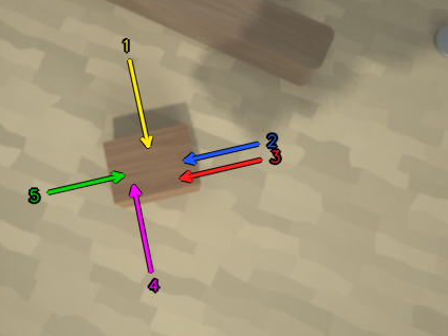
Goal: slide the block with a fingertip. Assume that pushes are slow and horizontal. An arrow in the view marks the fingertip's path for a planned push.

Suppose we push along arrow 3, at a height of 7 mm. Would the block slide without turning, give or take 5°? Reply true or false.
false
